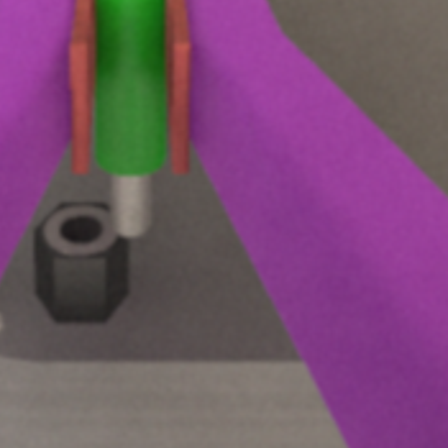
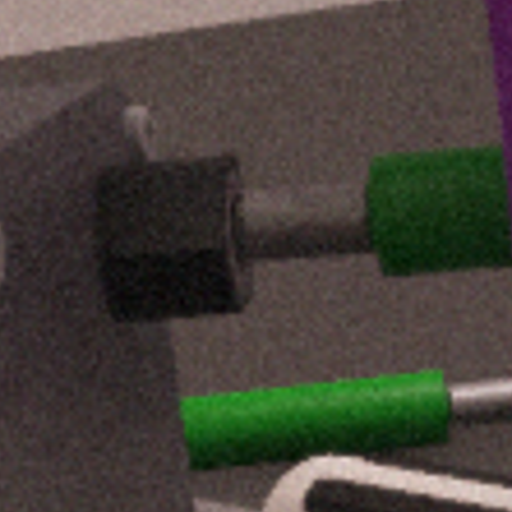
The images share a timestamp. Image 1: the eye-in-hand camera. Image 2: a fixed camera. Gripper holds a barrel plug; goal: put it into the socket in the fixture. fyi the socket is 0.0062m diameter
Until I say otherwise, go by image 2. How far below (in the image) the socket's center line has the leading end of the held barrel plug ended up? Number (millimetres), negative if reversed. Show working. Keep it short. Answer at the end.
Tip at (240, 227), socket at (238, 233)
Gap along the axis ≈ 1.5 mm
Pushed straight in, it lands at (221, 228)
Its miss has a component of 6.2 px toward the top of the picture
Scale that way ≈ 12.95 px/mm
Offset = 6.2 / 12.95 = 0.5 mm
Answer: -0.5
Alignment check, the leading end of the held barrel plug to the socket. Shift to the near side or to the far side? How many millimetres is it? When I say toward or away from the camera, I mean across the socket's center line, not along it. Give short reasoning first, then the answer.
Image 2: tip at (240, 227), socket at (238, 233)
Image 1: tip at (130, 227), socket at (81, 229)
Let g be the gap along the axis, d the offset away from image 2's camera, and s the offset downward in image 2
s ≈ -0.5 mm
In image 2 it looks 0.2 mm out along the axis: 0.98 g + 0.19 d = 0.2
In image 1 it looks 6.7 mm across the axis (right is positive): -0.98 d + 0.2 s = 6.7
Solving: g = 1.5 mm, d = -6.9 mm
Answer: Far side, 6.9 mm
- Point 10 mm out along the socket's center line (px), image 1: (80, 165)
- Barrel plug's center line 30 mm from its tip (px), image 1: (130, 24)
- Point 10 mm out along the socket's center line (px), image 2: (363, 223)
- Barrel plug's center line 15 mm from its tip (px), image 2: (431, 212)
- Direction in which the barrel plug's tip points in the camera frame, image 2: [-1.00, 0.07, 0.07]
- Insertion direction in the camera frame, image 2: [-1.00, 0.07, 0.07]
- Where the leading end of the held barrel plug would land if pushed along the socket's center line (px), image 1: (130, 237)
